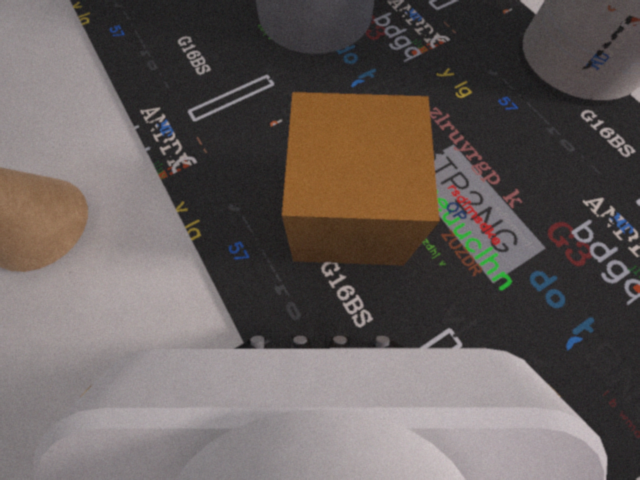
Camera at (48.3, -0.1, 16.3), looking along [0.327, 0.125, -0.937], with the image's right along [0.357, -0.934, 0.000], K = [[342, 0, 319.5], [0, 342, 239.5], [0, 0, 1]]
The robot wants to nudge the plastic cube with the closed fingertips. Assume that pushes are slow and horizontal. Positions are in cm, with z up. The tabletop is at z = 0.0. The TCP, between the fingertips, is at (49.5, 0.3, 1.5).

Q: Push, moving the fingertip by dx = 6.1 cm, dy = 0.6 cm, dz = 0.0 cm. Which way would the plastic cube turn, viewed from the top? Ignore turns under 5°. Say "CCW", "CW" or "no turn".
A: no turn
